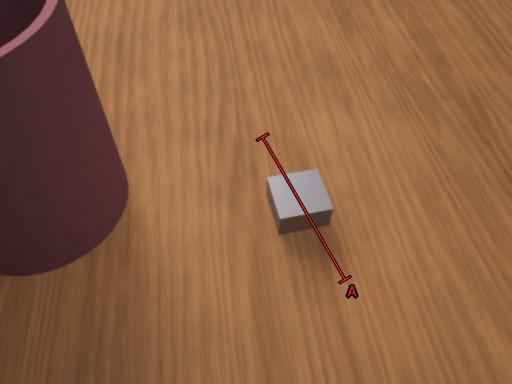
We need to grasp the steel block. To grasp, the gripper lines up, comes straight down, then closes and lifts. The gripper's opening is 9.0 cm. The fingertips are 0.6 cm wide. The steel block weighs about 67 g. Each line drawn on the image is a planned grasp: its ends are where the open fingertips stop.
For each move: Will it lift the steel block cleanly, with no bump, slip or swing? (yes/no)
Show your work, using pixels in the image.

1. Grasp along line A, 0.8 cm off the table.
Open fingertips: (262, 137) and (345, 279)
Way in: clear.
The fingers overlap it by 0.6 cm from their tips.
Width at the pads: 2.5 cm
Once gripped, the pads press on it about 10° from head-on.
Weight: about 67 g
Center of mass: (298, 201), 0.0 cm horizontally from the middle of where it's gripped
The pads can hold that.
Answer: yes
